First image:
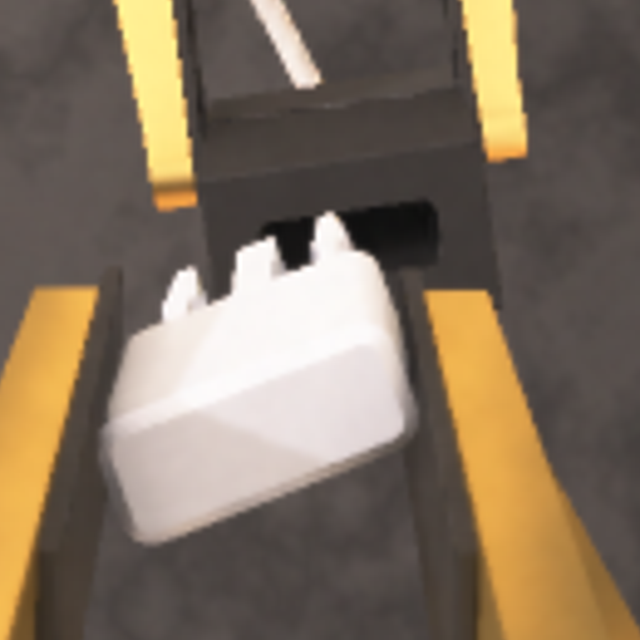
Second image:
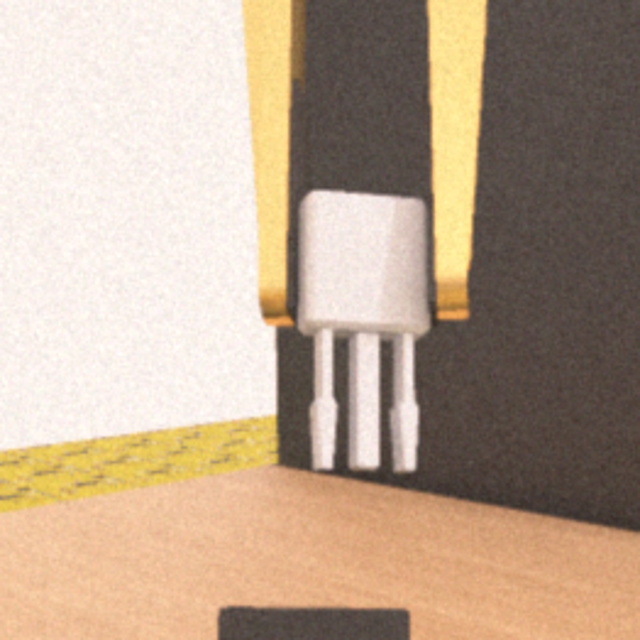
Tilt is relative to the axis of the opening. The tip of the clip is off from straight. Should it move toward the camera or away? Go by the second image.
toward
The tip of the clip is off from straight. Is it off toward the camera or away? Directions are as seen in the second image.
away
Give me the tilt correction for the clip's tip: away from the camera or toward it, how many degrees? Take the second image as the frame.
Toward the camera, 4°
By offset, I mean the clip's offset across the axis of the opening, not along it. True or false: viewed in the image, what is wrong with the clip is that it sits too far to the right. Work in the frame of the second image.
True
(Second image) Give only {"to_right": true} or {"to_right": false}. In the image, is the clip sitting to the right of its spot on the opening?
{"to_right": true}
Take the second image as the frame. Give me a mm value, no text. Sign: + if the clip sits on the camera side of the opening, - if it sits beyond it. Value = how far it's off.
5
